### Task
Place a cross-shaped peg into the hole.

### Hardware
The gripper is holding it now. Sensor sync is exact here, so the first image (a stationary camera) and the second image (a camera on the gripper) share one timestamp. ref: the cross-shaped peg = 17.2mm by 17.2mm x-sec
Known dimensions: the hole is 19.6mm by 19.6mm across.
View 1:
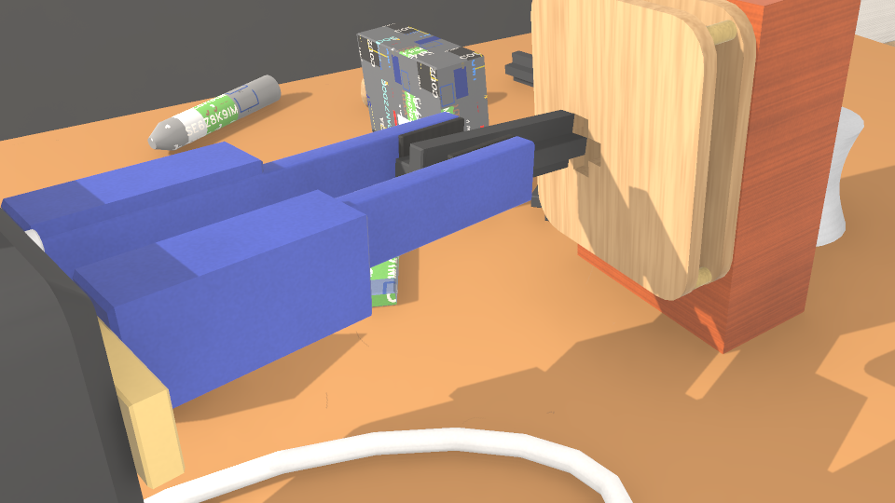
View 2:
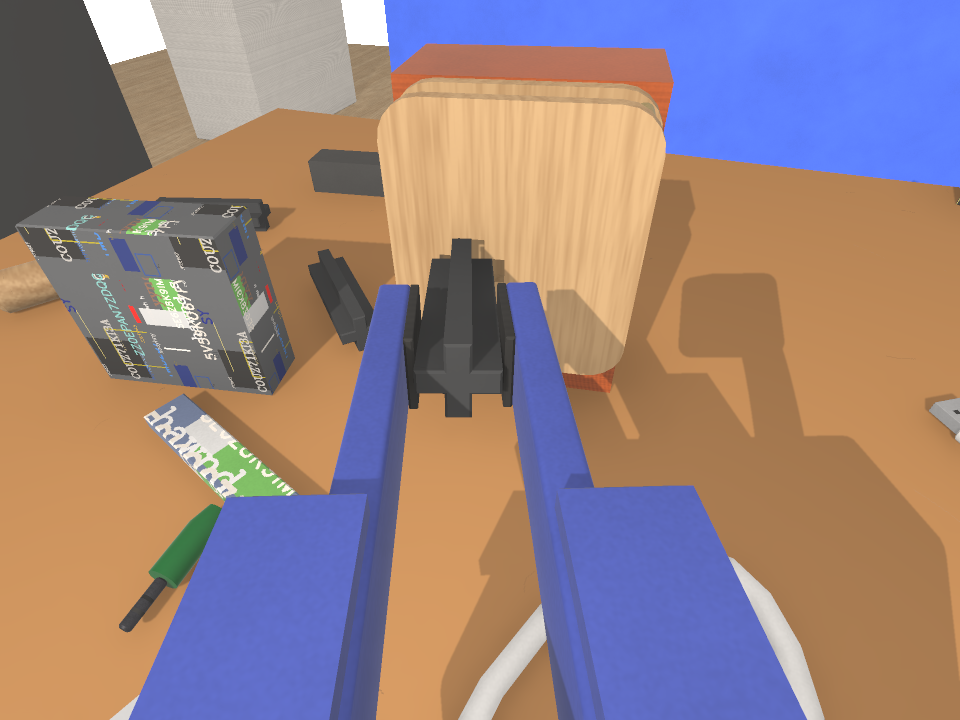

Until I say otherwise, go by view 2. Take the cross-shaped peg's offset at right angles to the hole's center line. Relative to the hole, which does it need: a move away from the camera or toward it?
away

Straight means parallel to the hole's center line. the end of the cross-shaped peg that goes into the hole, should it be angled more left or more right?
right

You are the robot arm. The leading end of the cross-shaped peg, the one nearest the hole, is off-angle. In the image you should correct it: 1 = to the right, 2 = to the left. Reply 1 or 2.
1

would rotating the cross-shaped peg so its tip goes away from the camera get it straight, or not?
no

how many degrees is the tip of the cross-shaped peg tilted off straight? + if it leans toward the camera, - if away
-14°

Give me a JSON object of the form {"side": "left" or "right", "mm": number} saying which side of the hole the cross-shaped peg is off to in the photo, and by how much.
{"side": "left", "mm": 2.8}

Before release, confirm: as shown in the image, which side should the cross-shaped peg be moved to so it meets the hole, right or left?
Right

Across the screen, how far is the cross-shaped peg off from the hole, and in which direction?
2.8 mm to the left
